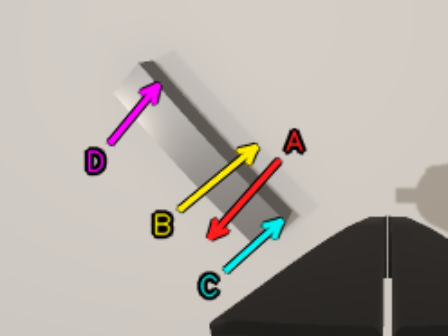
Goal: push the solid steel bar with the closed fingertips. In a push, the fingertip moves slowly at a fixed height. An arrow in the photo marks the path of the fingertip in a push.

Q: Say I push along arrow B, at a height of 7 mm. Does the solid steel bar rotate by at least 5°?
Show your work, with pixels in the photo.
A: The push goes from [180, 209] to [255, 147].
In the photo, it goes mostly right.
The center of mass is at [201, 153].
The push's line passes below the center of mass.
Pushing right, below the center of mass, turns it counterclockwise.
Answer: Yes
